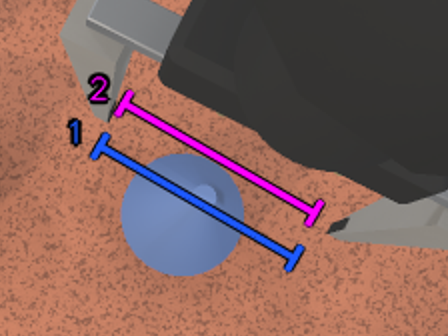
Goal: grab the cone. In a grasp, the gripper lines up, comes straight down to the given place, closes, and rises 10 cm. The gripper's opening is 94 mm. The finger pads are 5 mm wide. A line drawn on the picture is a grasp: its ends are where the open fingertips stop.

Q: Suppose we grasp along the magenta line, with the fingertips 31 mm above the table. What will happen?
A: The fingers miss it, and close on air.
